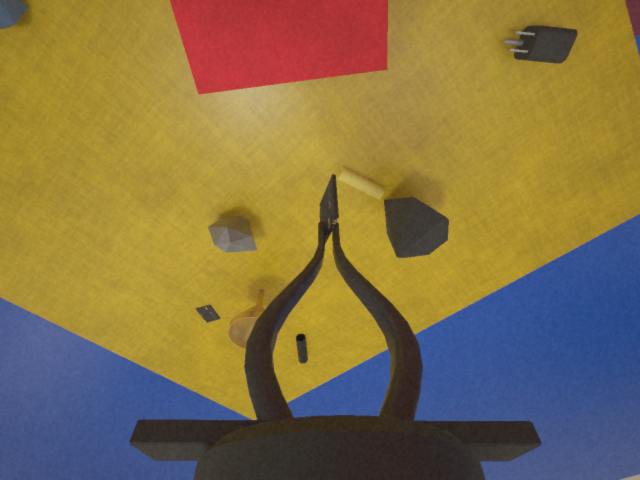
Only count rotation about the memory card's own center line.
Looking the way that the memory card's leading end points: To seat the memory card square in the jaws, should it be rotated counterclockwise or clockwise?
Counterclockwise
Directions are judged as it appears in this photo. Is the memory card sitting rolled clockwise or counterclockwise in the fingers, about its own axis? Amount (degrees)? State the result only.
15° clockwise
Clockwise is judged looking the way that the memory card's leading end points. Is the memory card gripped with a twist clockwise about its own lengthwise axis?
Yes
